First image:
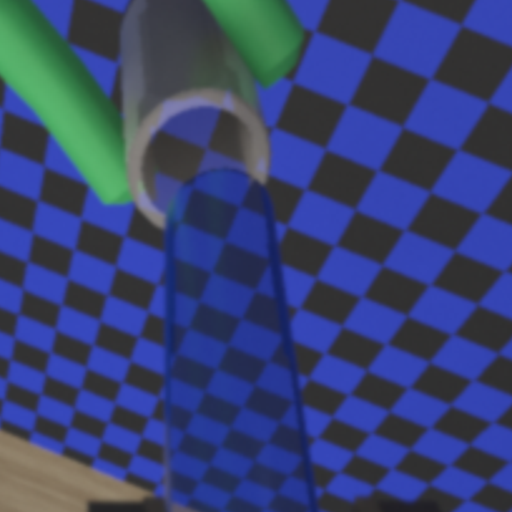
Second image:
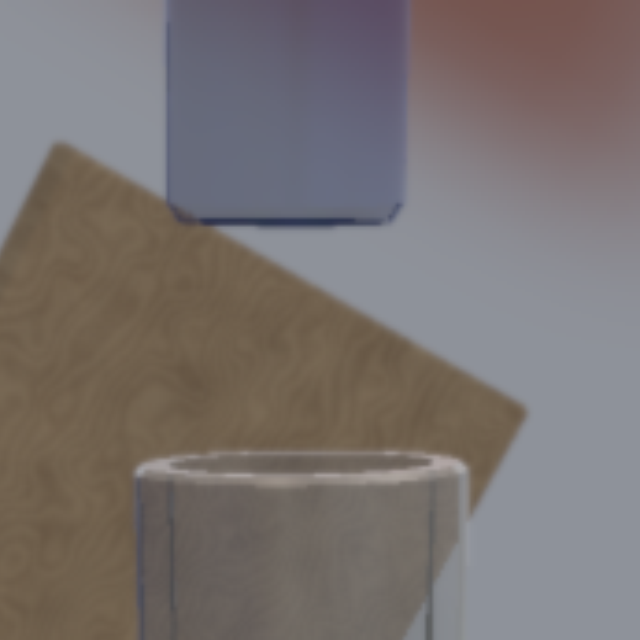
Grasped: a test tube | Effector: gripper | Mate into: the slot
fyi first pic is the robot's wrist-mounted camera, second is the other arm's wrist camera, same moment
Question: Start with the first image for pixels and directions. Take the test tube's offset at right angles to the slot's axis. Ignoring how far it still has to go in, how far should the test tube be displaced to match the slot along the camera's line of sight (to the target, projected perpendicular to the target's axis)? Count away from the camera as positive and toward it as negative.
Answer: -1 mm

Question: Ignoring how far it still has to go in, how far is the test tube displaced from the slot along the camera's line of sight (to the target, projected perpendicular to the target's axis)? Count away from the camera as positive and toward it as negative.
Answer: +1 mm

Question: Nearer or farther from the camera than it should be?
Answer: farther

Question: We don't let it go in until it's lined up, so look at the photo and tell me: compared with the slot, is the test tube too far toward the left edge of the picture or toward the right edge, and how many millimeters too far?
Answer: Toward the right edge, 1 mm

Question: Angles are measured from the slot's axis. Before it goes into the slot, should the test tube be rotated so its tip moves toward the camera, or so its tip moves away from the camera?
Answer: It should be rotated so its tip moves toward the camera.

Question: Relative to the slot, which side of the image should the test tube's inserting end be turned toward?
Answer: Left

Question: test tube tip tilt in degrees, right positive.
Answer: 2

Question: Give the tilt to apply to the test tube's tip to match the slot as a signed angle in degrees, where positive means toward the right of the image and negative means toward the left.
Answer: -2°
